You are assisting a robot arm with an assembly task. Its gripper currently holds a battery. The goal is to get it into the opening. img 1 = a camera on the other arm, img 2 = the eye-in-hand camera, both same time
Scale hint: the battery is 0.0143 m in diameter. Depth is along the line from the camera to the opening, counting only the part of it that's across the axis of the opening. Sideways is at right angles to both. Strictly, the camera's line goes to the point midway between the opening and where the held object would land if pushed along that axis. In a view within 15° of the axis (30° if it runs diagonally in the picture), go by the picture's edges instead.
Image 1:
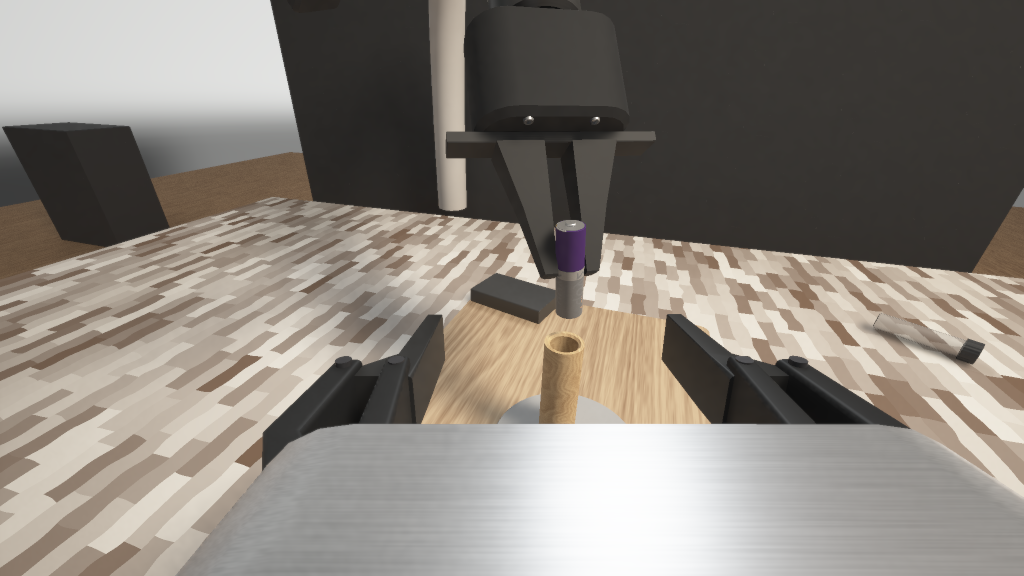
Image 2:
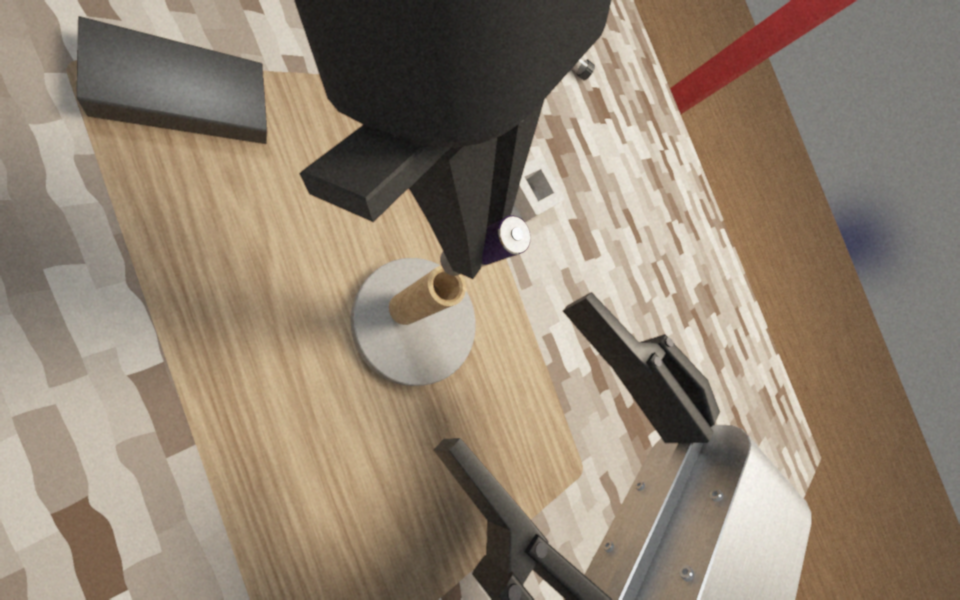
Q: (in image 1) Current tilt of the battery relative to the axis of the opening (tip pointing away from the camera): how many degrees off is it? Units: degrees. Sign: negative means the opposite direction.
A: 5
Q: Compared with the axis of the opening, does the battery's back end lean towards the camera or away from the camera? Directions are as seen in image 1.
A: Towards
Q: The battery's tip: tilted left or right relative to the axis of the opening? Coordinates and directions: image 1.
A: Right
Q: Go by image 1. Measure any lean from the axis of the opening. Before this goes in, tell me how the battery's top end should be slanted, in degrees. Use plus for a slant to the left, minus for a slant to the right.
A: -4°
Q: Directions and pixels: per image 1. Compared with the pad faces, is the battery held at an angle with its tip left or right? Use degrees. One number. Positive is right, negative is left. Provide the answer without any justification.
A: 5
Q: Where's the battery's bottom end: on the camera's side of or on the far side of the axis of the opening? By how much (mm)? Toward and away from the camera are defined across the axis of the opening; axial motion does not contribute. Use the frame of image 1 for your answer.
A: Far side, 8.8 mm
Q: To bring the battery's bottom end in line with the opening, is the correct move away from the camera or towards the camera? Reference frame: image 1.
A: Towards
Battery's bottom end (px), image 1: (568, 311)
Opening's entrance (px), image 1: (564, 342)
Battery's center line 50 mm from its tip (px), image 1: (570, 225)
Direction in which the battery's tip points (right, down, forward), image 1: [0.06, 0.85, 0.53]
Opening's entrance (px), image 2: (447, 285)
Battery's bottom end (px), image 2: (453, 261)
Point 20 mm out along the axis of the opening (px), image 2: (466, 274)
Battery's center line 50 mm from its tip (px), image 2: (515, 234)
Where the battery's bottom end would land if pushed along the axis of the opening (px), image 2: (440, 269)
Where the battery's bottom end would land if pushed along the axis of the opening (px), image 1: (566, 333)
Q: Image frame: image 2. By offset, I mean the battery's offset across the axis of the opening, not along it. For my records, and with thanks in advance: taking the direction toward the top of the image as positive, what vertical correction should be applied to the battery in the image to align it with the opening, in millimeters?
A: -8.7 mm
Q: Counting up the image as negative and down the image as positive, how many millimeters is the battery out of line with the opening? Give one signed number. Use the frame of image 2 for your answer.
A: -8.7 mm
